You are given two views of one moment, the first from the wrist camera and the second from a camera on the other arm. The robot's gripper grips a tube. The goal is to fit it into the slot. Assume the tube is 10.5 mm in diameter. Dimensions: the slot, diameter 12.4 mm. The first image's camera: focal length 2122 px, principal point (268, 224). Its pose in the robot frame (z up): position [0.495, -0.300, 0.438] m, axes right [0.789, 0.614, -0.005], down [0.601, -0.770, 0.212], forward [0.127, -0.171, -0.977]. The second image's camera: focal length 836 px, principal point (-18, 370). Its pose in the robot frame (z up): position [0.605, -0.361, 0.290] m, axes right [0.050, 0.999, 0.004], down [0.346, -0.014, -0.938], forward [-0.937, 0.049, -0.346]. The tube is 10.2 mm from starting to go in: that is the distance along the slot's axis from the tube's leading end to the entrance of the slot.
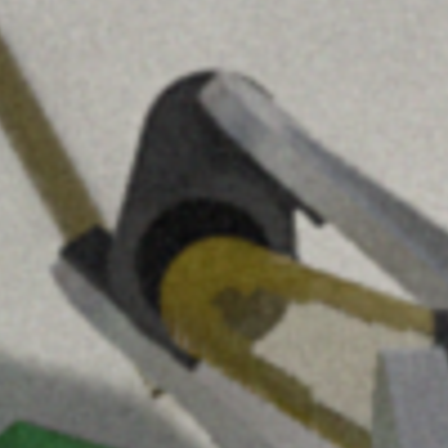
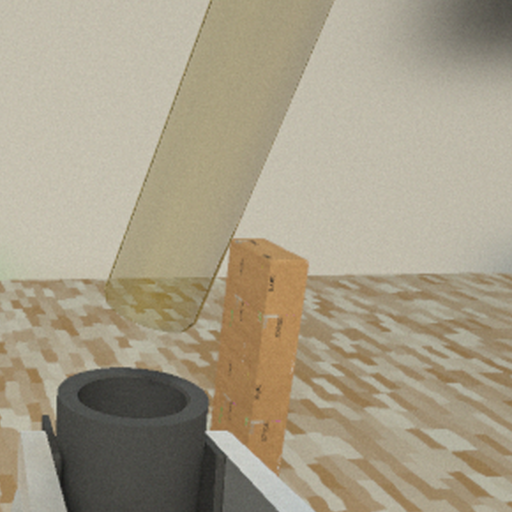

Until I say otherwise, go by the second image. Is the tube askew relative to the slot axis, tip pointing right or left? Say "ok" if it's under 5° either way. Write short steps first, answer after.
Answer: Tip at (147, 312)
30 mm back along its center line: (261, 24)
If it were straight, that would be at (170, 11)
The difference has a component of 91.9 px right
At about 10.96 px/mm, that's 91.9 / 10.96 = 8.4 mm
Its back end leans asin(8.4 / 30) = 16° that way, so its tip points left
=> Left
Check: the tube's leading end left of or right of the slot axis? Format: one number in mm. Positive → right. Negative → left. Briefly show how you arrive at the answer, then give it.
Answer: Tip at (147, 312), slot at (132, 394)
Gap along the axis ≈ 10.2 mm
Pushed straight in, it lands at (140, 398)
Its miss has a component of 9.1 px right
Scale that way ≈ 8.95 px/mm
Offset = 9.1 / 8.95 = 1.0 mm
=> 1.0
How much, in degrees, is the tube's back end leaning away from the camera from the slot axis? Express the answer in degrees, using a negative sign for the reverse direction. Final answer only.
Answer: -2
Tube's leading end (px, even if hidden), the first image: (218, 298)
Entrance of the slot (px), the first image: (203, 266)
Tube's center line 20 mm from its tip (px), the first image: (278, 327)
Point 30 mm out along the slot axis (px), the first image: (195, 365)
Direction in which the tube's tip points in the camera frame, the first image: [-0.25, -0.08, 0.97]
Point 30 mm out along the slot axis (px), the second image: (151, 121)
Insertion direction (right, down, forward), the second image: [0.00, 0.93, 0.37]
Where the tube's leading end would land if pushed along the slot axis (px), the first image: (219, 268)
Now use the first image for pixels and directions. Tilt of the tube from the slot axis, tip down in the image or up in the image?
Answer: Down
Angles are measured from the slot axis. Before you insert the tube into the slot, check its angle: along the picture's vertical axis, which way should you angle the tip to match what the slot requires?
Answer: Up
